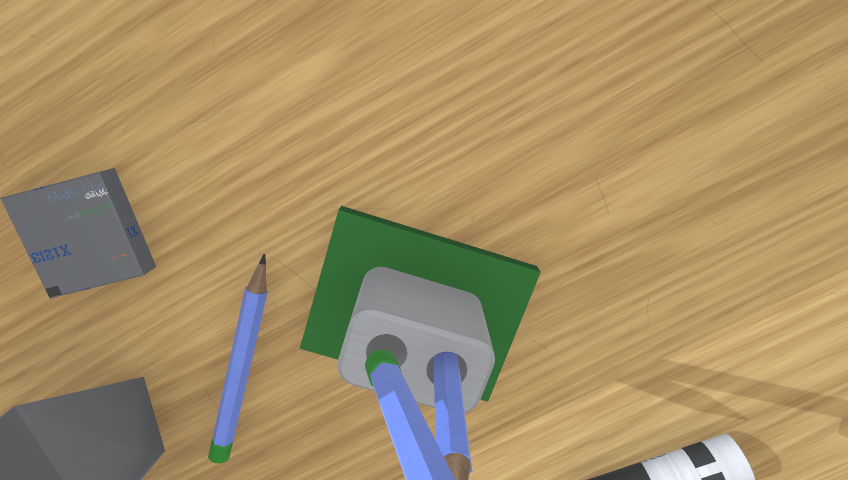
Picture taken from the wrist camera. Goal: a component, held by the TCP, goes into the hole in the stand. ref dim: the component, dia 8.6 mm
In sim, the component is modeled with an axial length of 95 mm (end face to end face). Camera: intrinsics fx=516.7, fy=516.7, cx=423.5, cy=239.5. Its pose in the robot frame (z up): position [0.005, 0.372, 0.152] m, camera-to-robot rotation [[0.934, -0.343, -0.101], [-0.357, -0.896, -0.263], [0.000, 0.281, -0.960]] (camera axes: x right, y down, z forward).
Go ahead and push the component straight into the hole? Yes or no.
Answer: No. Swing the component's tail end 13° left and 9° away from the camera, pivoting on its leading end. Move the component 1.5 mm right and 4.3 mm away from the camera. Then guide it straight in.
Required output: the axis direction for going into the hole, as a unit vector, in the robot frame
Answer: [0.00, 0.00, -1.00]
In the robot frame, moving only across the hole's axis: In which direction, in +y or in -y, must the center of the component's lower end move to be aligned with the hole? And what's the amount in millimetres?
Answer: 4.4 mm -y
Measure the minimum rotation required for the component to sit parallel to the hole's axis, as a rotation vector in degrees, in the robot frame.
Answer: [1, -16, 0]
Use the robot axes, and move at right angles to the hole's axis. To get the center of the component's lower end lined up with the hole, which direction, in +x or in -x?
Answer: -x
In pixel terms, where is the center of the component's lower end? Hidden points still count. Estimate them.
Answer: (379, 362)
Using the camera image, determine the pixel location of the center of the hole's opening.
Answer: (386, 352)
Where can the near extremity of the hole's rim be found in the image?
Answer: (389, 334)
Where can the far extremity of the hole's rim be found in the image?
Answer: (383, 371)
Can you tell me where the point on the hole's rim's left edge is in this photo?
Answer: (366, 350)
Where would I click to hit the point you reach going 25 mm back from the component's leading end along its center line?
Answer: (397, 405)
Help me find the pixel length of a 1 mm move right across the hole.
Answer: 3.3
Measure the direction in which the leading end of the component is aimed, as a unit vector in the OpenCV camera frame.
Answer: [-0.25, -0.17, 0.95]
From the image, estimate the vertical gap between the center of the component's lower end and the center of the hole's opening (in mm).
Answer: 13.7
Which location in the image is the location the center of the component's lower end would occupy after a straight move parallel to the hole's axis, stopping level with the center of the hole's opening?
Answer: (383, 339)
